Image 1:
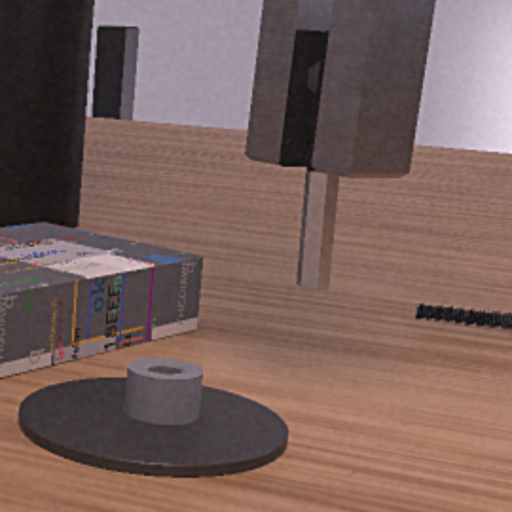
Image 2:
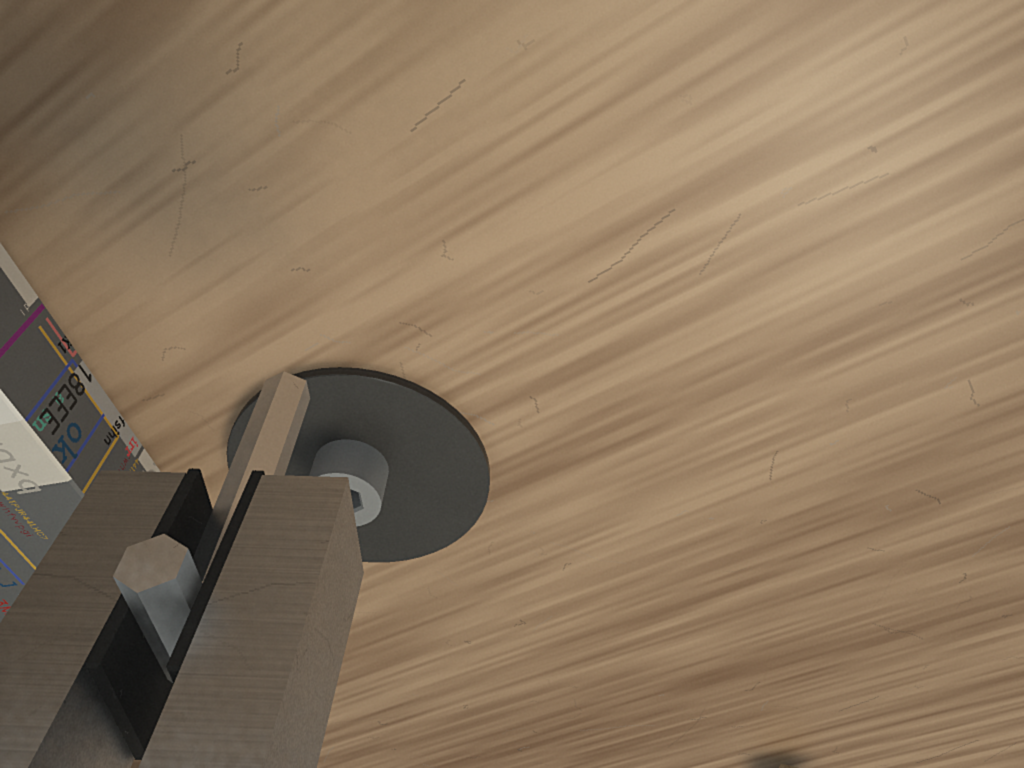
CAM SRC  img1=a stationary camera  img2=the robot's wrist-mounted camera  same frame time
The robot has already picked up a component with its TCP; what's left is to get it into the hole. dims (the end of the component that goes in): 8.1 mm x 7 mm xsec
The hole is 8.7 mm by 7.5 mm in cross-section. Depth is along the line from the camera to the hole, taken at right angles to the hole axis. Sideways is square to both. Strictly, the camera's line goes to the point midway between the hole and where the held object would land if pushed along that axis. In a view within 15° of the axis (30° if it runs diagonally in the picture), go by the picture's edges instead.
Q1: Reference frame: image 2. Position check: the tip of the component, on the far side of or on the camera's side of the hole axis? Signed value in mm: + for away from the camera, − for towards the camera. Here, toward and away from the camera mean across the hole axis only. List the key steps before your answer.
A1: Image 2: tip at x=288, y=387, hole at x=342, y=500
Image 1: tip at x=312, y=287, hole at x=165, y=368
Let g be the gap along the axis, d the offset away from image 2's camera, and s the offset to the right in image 2
s ≈ -16.4 mm
In image 2 it looks -16.6 mm out along the axis: 0.75 g + 0.66 d + 0.04 s = -16.6
In image 1 it looks 33.9 mm across the axis (right is positive): -0.95 d + 0.32 s = 33.9
Solving: g = 15.0 mm, d = -41.2 mm
=> -41.2
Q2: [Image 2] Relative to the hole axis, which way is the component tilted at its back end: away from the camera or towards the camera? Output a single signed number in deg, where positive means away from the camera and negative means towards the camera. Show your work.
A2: Tip at x=288, y=387
10 mm back along its center line: x=274, y=427
If it were straight, that would be at x=273, y=425
The difference has a component of 1.5 px away from the camera
At about 4.39 px/mm, that's 1.5 / 4.39 = 0.3 mm
Its back end leans asin(0.3 / 10) = 2° that way, so its tip points towards the camera
=> 2
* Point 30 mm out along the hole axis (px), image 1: x=176, y=239
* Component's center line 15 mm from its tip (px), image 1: x=317, y=227
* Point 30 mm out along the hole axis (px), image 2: x=311, y=614
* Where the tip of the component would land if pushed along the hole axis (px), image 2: x=309, y=336
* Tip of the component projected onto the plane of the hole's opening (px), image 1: x=305, y=348
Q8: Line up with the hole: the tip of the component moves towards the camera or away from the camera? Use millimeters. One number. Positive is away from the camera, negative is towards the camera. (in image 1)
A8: -30.8
